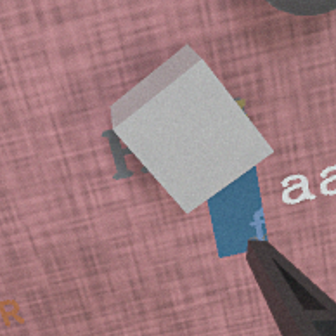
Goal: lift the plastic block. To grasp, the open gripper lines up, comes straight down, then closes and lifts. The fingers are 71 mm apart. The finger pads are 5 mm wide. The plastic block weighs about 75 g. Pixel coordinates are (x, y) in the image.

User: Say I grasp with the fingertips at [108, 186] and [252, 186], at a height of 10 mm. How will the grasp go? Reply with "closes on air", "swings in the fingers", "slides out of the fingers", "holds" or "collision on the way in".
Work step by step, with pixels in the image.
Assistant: Way in: clear.
The fingers overlap it by 25 mm from their tips.
They meet a corner or a slope.
That's too steep for friction to hold.
Answer: slides out of the fingers
